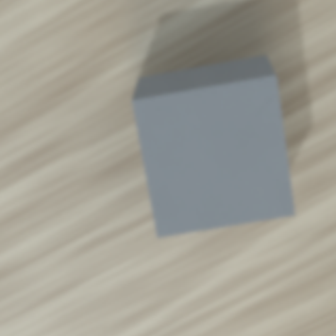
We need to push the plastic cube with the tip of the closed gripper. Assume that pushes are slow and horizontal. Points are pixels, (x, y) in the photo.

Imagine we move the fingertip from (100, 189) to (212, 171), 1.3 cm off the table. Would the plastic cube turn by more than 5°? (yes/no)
yes
